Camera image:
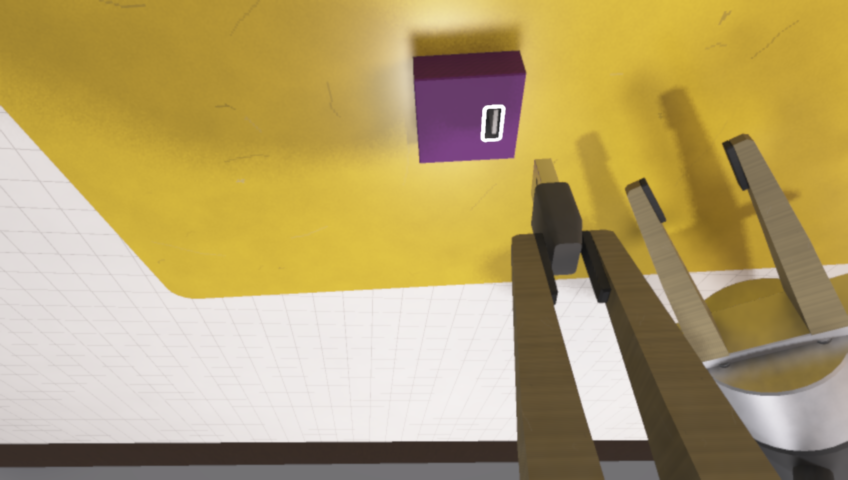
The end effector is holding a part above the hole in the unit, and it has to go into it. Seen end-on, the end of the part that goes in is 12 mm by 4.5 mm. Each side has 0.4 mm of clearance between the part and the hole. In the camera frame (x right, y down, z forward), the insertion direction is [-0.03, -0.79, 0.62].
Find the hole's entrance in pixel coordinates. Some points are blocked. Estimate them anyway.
[492, 123]
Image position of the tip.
[540, 176]
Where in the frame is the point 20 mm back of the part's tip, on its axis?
[555, 225]
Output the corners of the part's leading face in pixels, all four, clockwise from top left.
[534, 158], [551, 157], [546, 193], [530, 194]
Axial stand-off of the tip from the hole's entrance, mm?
34.8 mm
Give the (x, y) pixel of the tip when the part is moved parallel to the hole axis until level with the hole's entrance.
[520, 99]
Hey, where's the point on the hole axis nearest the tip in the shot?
[507, 200]
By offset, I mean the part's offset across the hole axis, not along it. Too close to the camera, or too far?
Too close.
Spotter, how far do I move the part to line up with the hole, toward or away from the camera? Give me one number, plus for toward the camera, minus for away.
-6.3 mm
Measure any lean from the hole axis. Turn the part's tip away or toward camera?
toward
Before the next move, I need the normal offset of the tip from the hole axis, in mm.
12.0
